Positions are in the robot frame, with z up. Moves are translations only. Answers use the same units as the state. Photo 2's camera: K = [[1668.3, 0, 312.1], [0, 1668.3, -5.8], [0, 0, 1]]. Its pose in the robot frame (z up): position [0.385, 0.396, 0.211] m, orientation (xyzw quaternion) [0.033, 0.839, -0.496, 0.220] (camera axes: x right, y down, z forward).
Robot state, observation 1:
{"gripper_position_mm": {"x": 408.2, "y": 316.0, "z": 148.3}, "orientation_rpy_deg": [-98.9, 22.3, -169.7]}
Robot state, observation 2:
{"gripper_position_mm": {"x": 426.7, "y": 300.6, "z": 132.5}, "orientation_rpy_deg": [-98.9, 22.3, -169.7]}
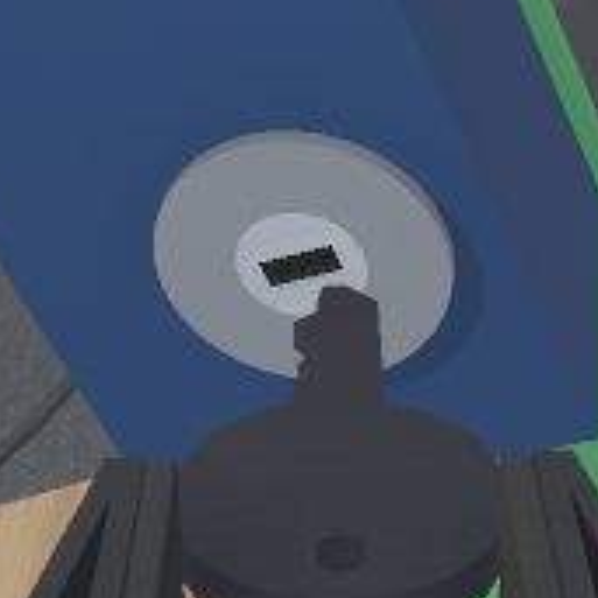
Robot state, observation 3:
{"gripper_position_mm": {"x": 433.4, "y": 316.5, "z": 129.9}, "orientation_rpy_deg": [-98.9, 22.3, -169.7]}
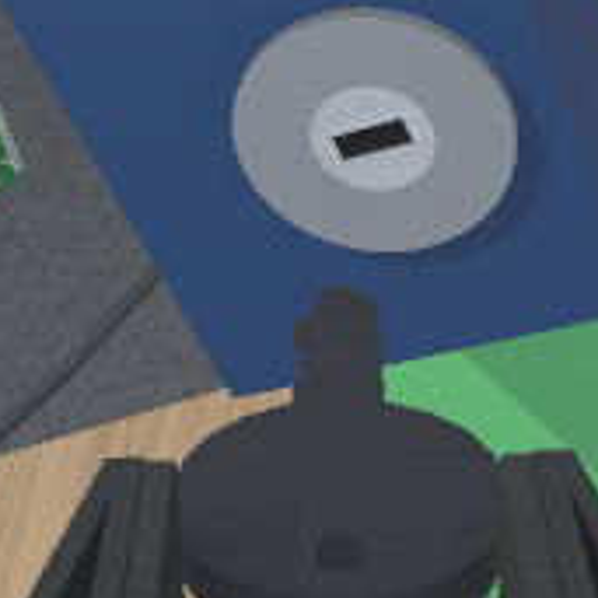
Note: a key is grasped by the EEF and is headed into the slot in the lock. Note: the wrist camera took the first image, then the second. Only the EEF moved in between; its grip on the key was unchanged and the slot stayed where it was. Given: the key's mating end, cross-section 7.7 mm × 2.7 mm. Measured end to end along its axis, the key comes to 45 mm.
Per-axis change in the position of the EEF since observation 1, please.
{"x": 25.2, "y": 0.5, "z": -18.4}
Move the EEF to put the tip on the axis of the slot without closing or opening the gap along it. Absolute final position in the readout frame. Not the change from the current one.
{"x": 435.0, "y": 316.5, "z": 127.4}
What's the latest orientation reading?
[-98.9, 22.3, -169.7]
